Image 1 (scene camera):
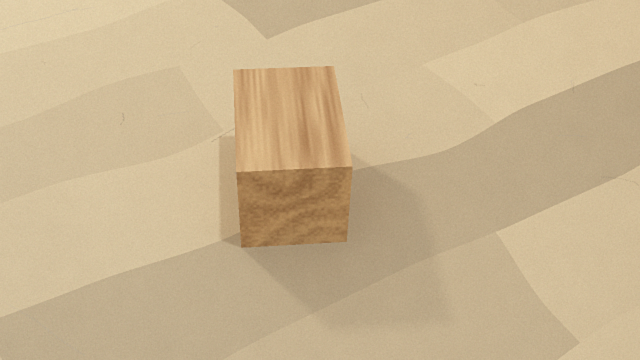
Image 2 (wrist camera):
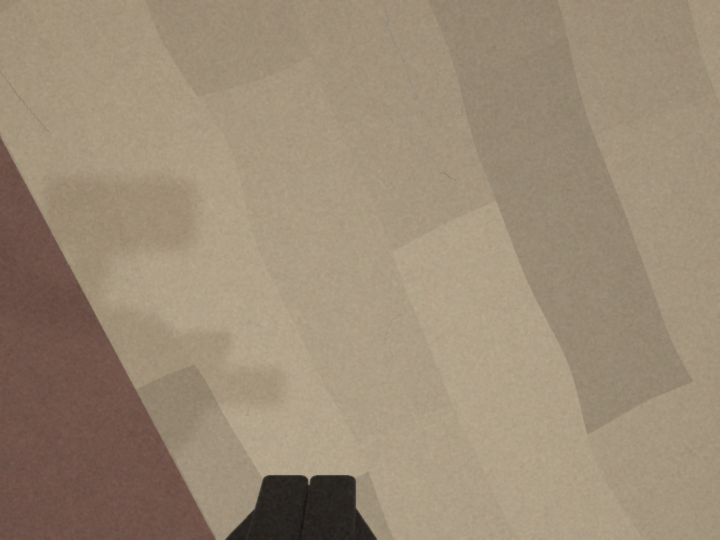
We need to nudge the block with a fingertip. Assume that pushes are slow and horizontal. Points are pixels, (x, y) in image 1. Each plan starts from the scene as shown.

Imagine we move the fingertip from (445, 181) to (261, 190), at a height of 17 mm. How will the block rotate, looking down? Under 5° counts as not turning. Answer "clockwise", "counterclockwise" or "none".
clockwise

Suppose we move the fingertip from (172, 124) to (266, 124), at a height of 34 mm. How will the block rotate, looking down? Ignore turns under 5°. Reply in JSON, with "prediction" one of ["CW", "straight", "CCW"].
{"prediction": "straight"}

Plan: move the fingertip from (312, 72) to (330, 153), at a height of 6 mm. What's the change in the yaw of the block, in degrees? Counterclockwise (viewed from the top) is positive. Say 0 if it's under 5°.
-31

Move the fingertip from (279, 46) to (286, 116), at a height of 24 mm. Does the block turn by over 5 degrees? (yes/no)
no

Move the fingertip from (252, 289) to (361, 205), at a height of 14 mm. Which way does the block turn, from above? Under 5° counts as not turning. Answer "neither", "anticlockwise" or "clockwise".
anticlockwise

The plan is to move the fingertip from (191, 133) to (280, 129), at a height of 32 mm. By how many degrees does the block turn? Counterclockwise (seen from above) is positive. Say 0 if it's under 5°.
0

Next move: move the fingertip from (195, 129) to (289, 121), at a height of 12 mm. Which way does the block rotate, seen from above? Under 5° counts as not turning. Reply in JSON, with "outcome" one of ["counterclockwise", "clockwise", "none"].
{"outcome": "clockwise"}

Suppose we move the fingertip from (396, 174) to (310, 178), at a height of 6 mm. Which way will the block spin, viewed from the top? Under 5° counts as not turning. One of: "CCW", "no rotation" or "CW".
no rotation

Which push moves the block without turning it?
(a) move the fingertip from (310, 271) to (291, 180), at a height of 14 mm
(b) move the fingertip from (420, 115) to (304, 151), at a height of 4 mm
(a)

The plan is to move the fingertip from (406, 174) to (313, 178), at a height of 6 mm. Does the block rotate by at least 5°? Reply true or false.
false
